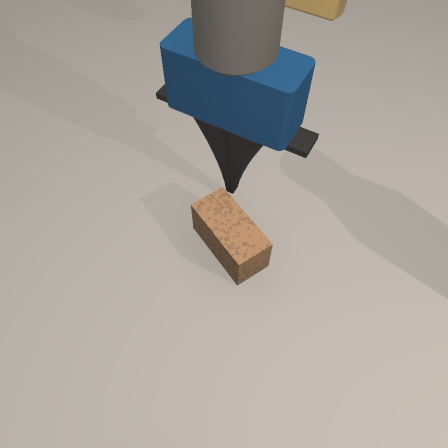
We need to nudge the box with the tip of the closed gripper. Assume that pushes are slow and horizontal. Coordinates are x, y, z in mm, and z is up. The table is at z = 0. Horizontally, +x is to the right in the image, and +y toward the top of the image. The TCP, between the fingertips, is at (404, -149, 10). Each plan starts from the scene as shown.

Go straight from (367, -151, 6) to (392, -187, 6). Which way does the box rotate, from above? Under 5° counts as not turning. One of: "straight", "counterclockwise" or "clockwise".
straight

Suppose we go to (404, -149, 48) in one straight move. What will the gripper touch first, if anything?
Nothing

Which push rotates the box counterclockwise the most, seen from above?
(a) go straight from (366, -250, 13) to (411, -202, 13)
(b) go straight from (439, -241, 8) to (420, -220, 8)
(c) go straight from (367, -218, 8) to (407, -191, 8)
(a)

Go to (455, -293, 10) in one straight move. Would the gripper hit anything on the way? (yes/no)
yes

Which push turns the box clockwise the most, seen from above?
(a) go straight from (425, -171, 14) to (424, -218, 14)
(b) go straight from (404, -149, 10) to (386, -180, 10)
(a)

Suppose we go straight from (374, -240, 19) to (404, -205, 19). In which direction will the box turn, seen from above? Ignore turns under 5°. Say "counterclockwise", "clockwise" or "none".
counterclockwise

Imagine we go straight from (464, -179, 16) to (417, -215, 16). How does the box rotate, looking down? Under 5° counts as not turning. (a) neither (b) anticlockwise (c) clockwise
c

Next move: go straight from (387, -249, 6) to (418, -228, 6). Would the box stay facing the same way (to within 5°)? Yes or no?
No

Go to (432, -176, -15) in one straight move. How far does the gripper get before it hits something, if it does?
About 19 mm

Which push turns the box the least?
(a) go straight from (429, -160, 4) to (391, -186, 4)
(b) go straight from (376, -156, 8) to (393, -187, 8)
(b)

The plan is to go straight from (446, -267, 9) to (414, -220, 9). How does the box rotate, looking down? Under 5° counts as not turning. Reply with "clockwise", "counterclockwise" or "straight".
straight

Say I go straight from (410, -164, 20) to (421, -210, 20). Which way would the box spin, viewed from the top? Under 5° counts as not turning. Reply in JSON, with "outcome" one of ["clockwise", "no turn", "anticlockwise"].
{"outcome": "clockwise"}

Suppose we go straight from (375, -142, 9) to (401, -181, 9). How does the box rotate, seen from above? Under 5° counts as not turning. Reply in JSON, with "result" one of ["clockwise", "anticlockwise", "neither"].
{"result": "clockwise"}

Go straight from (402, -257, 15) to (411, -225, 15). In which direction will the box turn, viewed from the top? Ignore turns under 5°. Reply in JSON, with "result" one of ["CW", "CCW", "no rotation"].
{"result": "CCW"}
